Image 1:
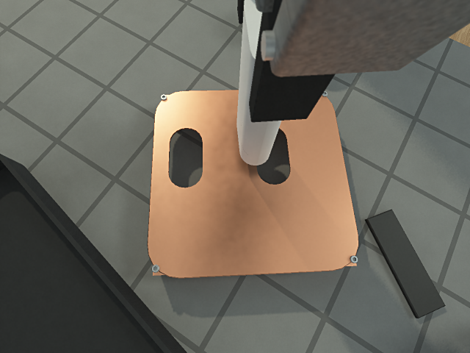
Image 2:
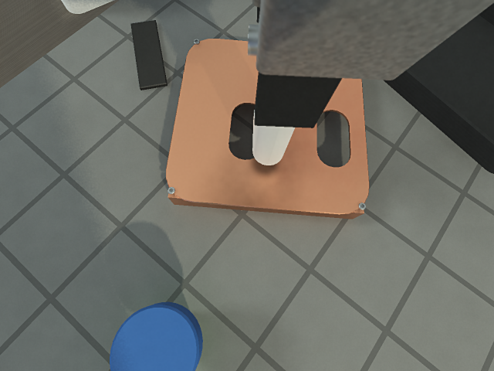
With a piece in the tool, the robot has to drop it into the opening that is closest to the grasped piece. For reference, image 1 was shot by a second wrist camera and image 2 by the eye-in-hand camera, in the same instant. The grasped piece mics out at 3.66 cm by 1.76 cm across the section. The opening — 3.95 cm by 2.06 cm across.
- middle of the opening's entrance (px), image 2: (246, 130)
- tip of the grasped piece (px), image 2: (268, 135)
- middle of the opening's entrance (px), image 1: (272, 154)
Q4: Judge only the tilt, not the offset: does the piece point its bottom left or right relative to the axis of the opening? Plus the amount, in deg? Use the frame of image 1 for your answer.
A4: 1° right
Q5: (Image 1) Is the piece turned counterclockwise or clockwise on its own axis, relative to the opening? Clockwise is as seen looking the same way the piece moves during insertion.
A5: counterclockwise
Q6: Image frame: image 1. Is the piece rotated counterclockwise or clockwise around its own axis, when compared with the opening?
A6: counterclockwise
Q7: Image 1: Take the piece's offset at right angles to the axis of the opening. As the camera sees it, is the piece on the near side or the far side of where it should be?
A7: the far side
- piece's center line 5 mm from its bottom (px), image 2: (269, 131)
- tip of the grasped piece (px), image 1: (252, 137)
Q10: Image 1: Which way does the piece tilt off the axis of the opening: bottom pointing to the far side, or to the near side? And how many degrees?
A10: 2° to the near side
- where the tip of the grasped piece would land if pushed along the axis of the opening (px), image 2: (266, 142)
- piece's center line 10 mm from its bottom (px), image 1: (254, 128)
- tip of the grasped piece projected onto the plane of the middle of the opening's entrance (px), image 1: (251, 143)
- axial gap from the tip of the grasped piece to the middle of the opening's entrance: 9.1 mm
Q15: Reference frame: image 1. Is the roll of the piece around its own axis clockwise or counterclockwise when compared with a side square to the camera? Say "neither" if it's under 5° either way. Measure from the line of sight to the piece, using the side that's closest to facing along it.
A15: counterclockwise
